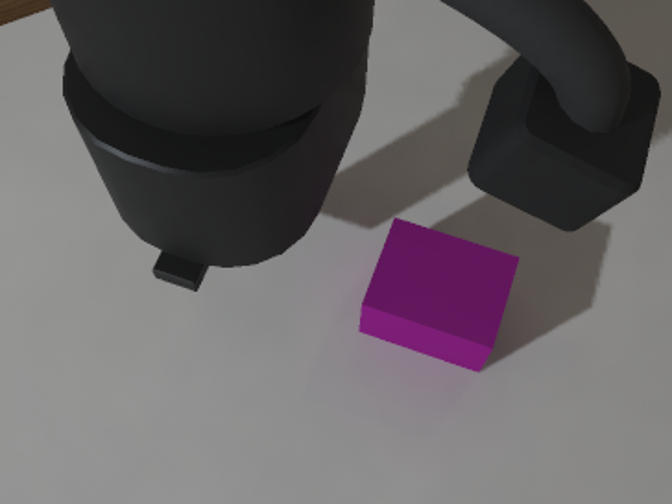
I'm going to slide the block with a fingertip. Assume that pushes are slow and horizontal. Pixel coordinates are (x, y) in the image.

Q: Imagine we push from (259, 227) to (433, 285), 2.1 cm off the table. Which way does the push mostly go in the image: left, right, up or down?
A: right

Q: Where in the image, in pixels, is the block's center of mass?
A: (437, 295)

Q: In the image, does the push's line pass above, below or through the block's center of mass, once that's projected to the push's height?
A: Through it

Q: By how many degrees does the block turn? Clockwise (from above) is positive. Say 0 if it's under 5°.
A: 0
